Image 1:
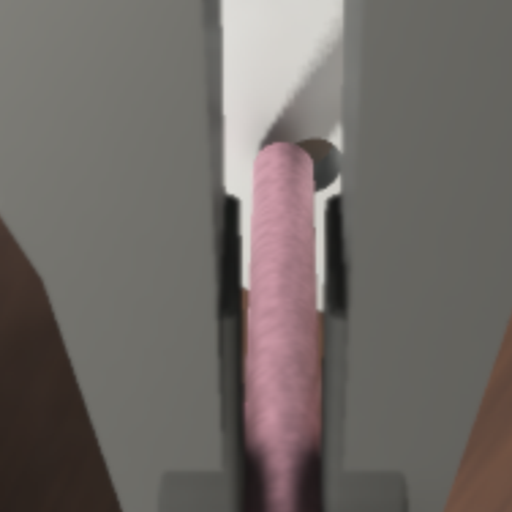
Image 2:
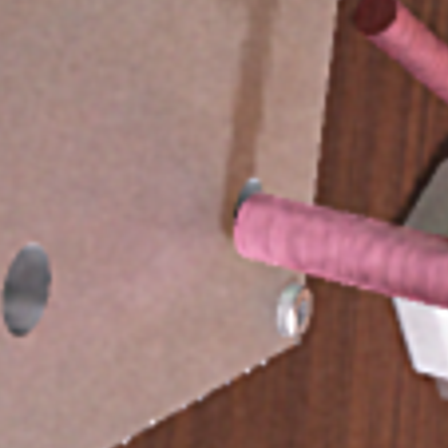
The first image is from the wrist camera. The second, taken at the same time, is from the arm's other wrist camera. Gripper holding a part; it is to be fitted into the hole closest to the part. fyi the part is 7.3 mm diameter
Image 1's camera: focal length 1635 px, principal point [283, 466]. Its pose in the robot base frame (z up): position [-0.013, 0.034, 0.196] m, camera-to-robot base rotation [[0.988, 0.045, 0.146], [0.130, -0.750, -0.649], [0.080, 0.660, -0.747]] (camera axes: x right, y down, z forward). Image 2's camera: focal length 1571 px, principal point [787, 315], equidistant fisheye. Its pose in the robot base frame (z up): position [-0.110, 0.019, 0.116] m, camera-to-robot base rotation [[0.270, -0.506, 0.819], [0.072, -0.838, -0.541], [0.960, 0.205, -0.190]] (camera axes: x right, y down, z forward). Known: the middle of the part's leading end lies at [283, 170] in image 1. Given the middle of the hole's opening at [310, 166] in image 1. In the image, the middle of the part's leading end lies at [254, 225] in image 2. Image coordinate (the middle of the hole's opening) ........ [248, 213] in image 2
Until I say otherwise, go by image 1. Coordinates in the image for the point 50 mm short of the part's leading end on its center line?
[283, 430]
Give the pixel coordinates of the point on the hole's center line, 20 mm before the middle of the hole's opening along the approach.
[347, 267]
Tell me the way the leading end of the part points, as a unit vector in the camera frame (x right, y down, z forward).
[0.00, -0.63, 0.77]
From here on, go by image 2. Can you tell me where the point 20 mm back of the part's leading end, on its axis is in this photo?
[407, 263]
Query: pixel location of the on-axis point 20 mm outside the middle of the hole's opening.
[413, 243]
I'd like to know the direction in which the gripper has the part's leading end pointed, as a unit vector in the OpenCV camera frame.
[-0.94, -0.22, 0.27]
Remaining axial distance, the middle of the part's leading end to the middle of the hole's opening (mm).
2.9 mm
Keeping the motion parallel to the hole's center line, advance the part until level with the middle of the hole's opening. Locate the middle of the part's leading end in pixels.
[231, 220]
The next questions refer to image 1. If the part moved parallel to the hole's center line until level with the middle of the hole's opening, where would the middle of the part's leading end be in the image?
[278, 156]
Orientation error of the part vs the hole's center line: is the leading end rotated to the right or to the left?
right
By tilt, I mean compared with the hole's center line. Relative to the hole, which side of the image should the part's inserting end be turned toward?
Left
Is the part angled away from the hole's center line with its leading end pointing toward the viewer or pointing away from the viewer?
away
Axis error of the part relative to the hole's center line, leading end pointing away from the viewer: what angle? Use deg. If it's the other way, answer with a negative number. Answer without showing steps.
9.0
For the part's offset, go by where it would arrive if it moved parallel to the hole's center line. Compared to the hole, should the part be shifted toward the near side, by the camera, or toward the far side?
Toward the far side, 3.1 mm.
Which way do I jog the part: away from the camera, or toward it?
away
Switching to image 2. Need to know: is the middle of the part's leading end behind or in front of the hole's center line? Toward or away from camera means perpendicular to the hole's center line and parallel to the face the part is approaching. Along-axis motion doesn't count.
in front
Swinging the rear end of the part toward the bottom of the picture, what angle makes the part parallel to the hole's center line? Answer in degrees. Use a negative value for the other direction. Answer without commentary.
-3.0
